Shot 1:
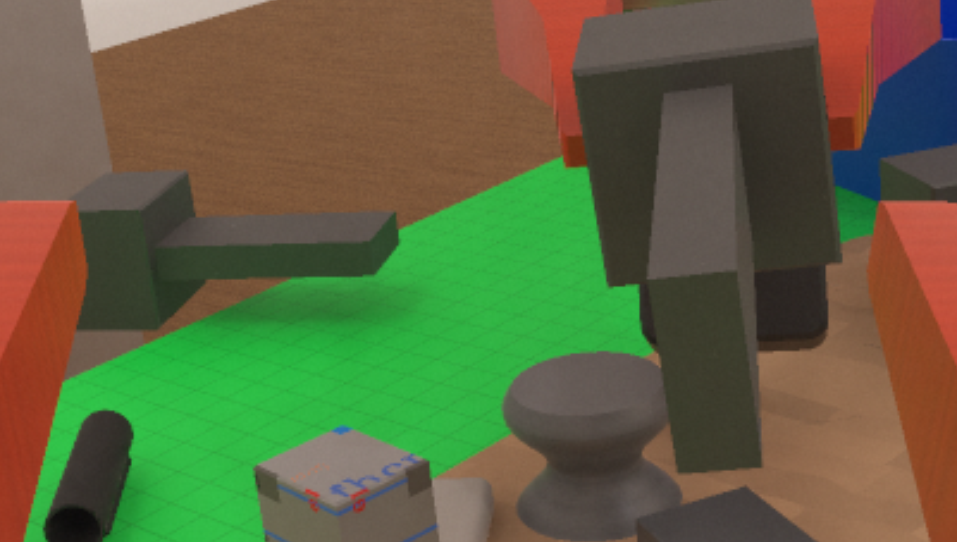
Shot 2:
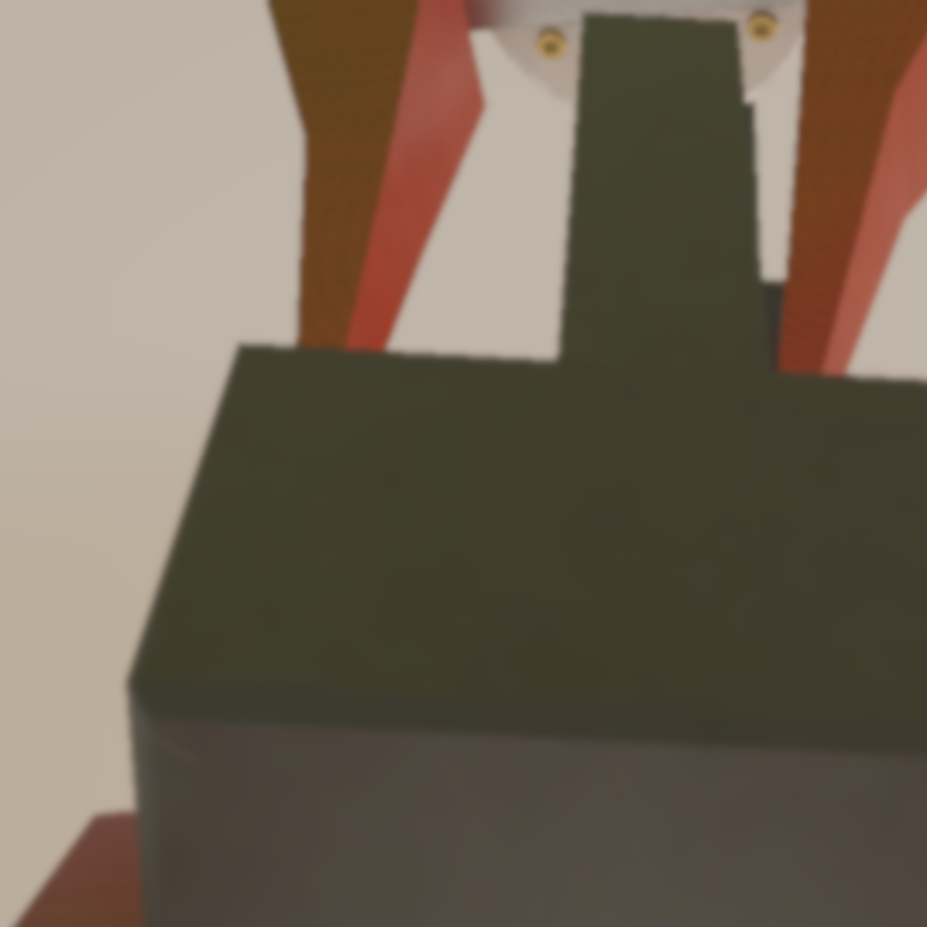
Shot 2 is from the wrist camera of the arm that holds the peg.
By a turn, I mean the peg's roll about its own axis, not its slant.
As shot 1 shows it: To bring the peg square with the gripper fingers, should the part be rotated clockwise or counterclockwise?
Clockwise

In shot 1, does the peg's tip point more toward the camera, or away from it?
Toward
